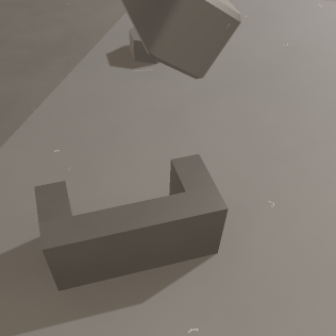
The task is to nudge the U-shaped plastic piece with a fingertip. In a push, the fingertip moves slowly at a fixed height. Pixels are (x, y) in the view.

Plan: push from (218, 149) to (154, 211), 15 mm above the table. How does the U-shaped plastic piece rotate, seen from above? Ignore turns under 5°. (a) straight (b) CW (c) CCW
b
